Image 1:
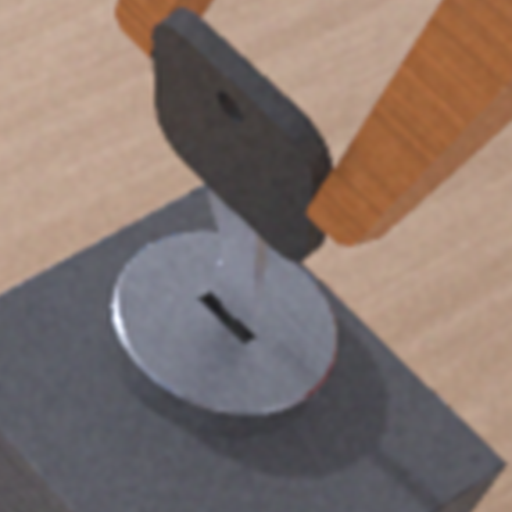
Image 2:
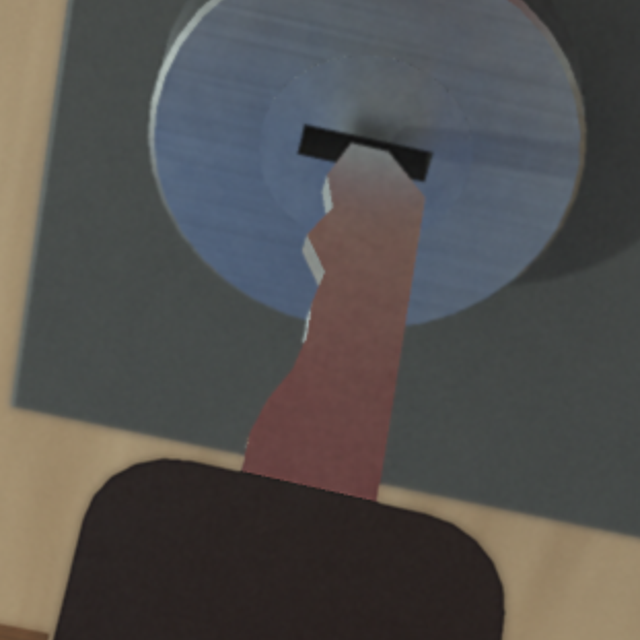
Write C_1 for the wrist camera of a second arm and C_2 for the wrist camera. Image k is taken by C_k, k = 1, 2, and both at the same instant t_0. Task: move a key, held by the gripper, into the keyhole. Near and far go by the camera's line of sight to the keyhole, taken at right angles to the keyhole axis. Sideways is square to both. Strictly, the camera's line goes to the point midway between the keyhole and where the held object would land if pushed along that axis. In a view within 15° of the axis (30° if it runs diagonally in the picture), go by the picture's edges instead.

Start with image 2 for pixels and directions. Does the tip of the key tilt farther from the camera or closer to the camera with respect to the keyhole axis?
Closer
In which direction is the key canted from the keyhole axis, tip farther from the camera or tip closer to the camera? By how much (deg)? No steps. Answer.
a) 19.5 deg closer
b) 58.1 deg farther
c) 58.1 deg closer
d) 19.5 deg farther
a
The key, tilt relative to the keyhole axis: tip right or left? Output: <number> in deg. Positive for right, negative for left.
4.2
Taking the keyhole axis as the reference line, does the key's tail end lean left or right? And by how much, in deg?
Left, 4.2 deg
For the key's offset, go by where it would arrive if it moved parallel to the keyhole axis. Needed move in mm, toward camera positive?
-0.7 mm
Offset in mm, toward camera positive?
0.7 mm
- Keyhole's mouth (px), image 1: (227, 317)
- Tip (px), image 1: (235, 307)
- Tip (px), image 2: (367, 156)
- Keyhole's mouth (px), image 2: (365, 153)
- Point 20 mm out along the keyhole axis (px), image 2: (350, 323)
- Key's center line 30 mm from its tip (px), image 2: (296, 550)
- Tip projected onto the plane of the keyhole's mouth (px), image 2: (368, 143)
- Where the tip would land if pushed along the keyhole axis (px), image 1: (231, 315)
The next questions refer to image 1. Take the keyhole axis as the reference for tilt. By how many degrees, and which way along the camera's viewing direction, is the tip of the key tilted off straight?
17.2° away from the camera
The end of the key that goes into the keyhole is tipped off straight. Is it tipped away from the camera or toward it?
away
